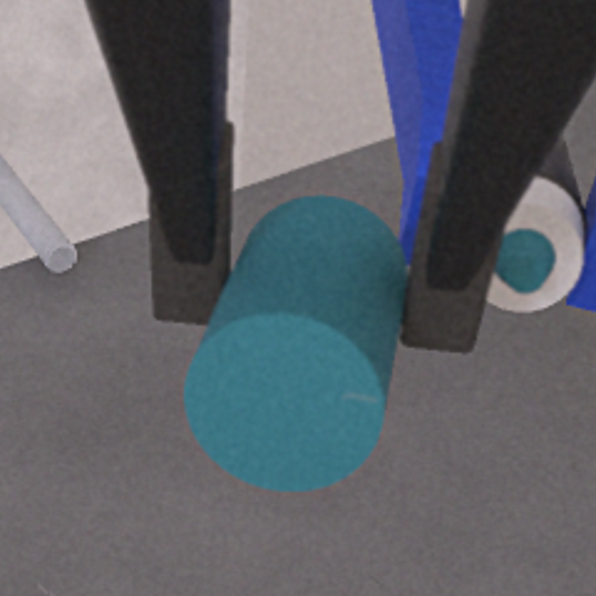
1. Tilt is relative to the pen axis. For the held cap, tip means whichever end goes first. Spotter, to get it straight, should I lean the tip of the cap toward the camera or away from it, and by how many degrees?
Away from the camera, 3°

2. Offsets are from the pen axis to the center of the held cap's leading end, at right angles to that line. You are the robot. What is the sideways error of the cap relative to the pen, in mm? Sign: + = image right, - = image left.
-24 mm

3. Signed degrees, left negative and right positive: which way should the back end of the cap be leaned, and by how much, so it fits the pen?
+3°

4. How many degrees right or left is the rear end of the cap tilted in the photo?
3° left.

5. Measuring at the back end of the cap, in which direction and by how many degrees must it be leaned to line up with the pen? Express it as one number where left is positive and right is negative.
-3°
